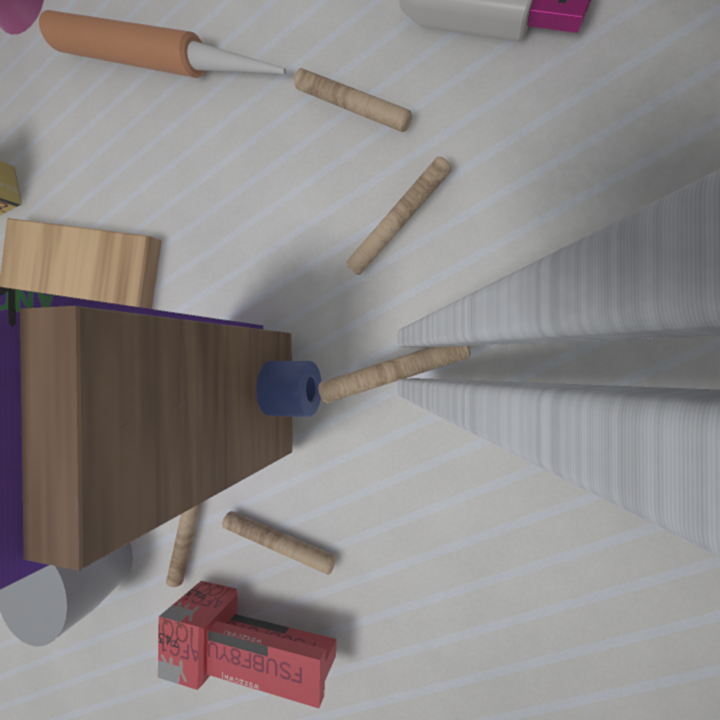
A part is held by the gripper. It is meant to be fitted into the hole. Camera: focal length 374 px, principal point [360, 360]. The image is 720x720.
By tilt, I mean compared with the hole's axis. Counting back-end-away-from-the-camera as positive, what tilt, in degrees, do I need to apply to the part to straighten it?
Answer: -10 degrees
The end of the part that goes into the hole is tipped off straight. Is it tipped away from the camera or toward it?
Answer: toward
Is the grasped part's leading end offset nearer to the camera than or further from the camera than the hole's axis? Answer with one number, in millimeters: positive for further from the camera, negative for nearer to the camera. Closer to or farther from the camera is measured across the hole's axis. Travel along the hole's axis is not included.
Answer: -2.7
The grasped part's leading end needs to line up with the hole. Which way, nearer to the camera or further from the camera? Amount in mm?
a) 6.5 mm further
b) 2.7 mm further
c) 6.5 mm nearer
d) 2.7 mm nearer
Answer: b
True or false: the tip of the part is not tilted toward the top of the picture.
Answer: True
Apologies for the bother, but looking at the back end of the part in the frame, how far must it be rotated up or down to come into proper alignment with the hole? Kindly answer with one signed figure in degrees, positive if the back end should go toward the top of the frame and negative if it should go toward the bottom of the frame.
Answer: -19°
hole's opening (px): [311, 388]
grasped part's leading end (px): [321, 393]
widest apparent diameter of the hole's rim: 25 px
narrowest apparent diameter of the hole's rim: 10 px
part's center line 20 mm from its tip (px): [400, 368]
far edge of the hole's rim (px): [316, 389]
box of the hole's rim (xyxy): [306, 376, 316, 401]
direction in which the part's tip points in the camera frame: [-0.95, 0.31, 0.07]
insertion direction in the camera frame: [-0.96, 0.00, 0.28]
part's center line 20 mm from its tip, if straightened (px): [403, 395]
